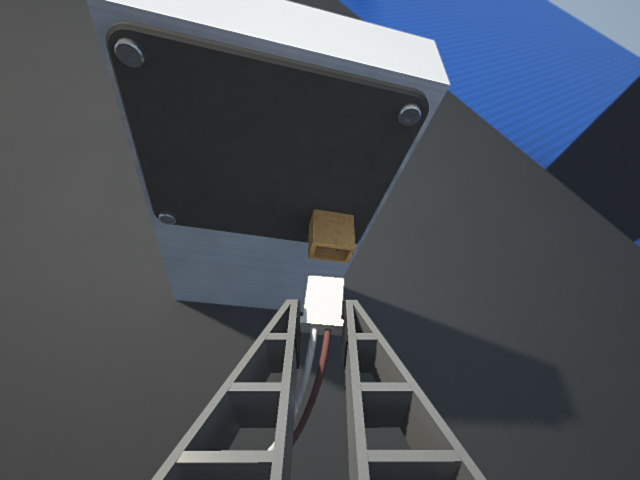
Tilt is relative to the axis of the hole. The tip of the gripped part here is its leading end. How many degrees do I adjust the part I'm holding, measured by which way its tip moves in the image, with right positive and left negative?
-5°

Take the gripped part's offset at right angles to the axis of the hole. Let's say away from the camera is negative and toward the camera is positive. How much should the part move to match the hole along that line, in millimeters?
+2.9 mm

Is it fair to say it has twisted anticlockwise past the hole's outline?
Yes

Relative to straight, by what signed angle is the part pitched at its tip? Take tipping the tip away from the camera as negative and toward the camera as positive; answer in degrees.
-3°

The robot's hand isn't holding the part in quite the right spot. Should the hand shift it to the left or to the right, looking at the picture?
It should shift it to the right.

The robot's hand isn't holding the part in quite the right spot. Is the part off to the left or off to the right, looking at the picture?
It's off to the left.

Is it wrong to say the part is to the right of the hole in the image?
Yes
